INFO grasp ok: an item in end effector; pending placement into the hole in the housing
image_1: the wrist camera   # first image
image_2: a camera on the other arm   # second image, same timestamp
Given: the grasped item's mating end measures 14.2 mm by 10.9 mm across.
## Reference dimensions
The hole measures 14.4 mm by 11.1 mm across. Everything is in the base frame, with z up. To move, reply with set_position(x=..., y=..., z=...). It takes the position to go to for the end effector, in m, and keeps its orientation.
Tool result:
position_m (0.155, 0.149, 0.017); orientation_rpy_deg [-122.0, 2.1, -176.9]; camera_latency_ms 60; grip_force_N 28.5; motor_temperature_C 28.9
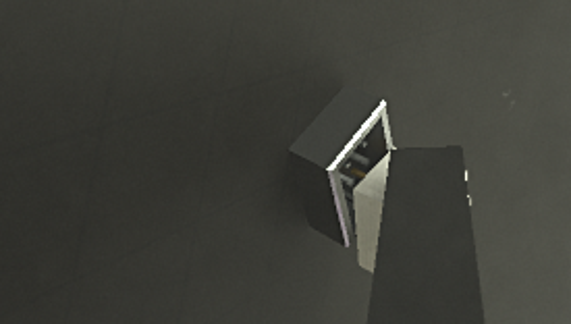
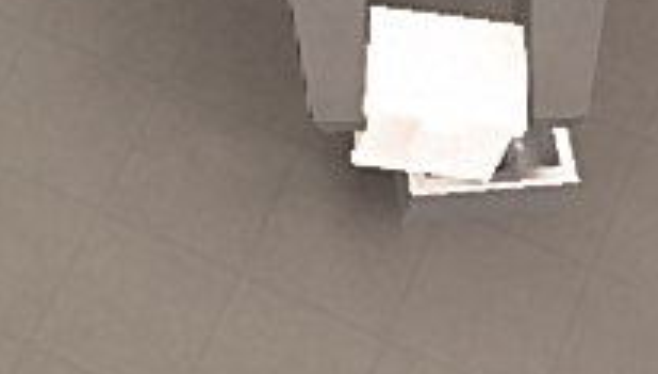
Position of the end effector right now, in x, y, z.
(0.155, 0.149, 0.017)
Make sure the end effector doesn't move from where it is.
set_position(x=0.155, y=0.149, z=0.017)
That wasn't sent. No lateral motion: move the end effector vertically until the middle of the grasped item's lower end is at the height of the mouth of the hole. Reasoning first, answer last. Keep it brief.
Now at (0.155, 0.149, 0.017)
Move by (0.000, 0.000, -0.001)
x: 0.155 + 0.000 = 0.155
y: 0.149 + 0.000 = 0.149
z: 0.017 - 0.001 = 0.016
Final answer: set_position(x=0.155, y=0.149, z=0.016)
